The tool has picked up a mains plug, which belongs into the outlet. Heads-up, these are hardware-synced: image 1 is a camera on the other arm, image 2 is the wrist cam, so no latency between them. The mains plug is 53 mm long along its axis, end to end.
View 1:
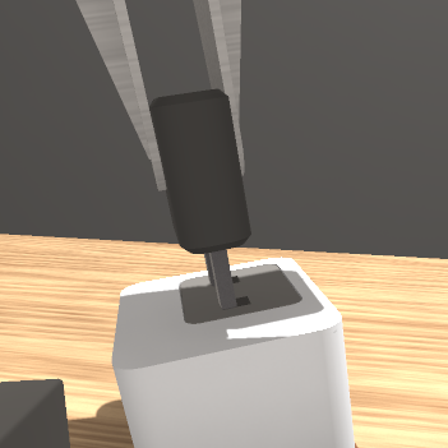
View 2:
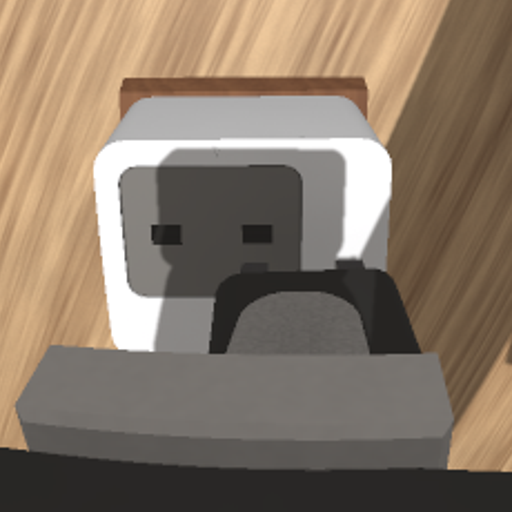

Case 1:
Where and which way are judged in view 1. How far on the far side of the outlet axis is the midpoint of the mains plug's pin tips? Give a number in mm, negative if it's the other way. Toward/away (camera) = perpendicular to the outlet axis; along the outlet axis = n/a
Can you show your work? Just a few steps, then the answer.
View 1: tip at (222, 293), outlet at (235, 290)
View 2: tip at (302, 267), outlet at (211, 234)
Let g be the gap along the axis, d the offset away from view 1's camera, and s the offset to the right in view 1
s ≈ -4.2 mm
In view 1 it looks -0.3 mm out along the axis: 0.94 g + 0.33 d = -0.3
In view 2 it looks 21.8 mm across the axis (right is positive): -1.0 d - 0.07 s = 21.8
Solving: g = 7.2 mm, d = -21.5 mm
Answer: -21.5

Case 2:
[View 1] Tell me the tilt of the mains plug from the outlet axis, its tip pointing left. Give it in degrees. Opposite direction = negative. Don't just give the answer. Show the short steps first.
Tip at (222, 293)
50 mm back along its center line: (186, 105)
If it were straight, that would be at (188, 105)
The difference has a component of 2.1 px left
At about 4.06 px/mm, that's 2.1 / 4.06 = 0.5 mm
Its tail end leans asin(0.5 / 50) = 1° that way, so its tip points right
Answer: -1

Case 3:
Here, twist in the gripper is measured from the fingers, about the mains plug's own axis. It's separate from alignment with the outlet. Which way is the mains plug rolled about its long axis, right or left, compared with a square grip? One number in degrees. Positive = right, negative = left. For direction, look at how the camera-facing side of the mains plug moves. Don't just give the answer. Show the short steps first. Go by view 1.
Across its tip, its midline runs from (215, 295) to (229, 292)
Square in the fingers, that would run from (215, 295) to (229, 292)
So it's rolled about 0°
Answer: 0

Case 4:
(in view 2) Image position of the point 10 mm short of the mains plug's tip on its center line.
(304, 288)

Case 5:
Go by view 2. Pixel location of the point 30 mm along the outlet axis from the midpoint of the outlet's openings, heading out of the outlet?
(205, 296)

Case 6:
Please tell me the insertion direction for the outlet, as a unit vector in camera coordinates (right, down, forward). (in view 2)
[-0.09, -0.27, 0.96]

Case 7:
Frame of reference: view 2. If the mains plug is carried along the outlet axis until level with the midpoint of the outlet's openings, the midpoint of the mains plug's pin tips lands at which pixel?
(299, 254)

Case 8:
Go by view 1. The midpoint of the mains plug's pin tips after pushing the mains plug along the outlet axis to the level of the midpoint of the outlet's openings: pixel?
(226, 317)

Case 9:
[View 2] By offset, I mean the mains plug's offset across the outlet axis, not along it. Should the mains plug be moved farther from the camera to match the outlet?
No

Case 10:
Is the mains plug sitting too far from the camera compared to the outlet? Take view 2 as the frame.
Yes
